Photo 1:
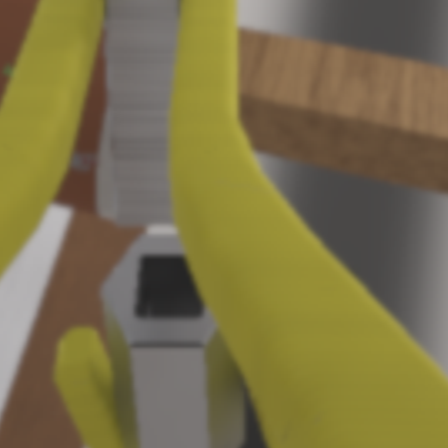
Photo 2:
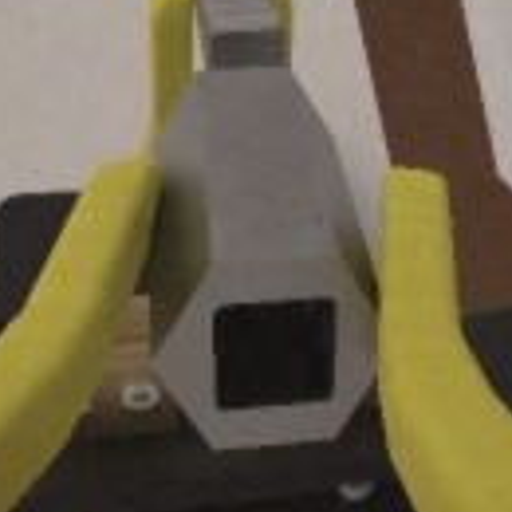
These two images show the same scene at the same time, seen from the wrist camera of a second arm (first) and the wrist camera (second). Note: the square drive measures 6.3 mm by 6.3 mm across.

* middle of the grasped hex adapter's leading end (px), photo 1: (171, 285)
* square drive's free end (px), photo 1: (152, 195)
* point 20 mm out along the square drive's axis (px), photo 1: (156, 330)
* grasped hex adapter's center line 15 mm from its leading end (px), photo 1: (177, 379)
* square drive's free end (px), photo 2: (247, 66)
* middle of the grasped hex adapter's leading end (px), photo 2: (242, 138)
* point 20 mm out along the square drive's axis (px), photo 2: (278, 182)
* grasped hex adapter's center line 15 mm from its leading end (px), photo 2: (259, 248)
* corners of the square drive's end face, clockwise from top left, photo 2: (209, 33), (285, 29), (284, 98), (210, 102)
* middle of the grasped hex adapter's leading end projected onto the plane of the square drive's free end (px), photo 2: (228, 75)
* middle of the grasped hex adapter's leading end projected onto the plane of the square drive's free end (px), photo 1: (169, 202)

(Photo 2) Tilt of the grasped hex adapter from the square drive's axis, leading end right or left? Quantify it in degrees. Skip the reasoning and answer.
right, 2°

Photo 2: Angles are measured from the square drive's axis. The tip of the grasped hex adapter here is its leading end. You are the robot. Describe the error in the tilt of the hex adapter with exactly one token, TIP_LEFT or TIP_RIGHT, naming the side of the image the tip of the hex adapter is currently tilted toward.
TIP_RIGHT

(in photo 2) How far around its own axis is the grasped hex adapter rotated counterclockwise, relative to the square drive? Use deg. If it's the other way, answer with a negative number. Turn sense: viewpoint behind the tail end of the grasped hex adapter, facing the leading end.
0

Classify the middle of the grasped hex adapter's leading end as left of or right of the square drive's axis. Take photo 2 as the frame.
left

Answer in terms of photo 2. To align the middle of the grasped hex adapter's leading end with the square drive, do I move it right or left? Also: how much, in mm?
right, 1.8 mm

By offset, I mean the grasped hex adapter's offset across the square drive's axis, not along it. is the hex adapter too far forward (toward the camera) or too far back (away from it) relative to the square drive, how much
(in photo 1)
too far forward, 0.9 mm

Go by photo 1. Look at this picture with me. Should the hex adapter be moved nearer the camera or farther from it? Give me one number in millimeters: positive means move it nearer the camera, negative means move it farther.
-0.9 mm
